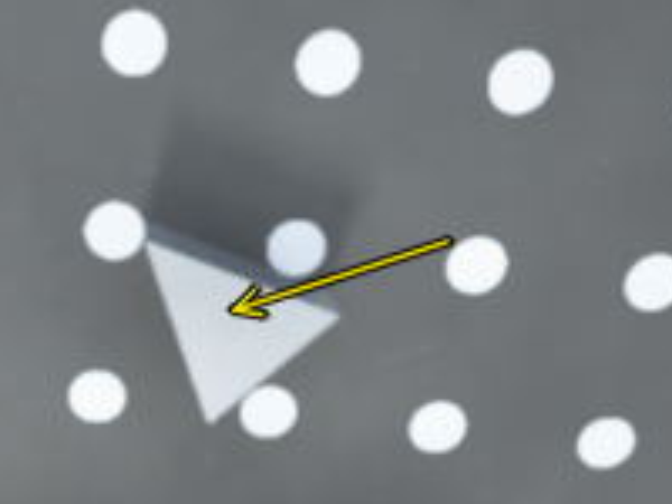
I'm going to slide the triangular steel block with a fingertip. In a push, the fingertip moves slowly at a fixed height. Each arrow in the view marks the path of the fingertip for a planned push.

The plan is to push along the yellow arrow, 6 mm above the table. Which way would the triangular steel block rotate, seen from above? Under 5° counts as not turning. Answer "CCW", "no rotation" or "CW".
CW
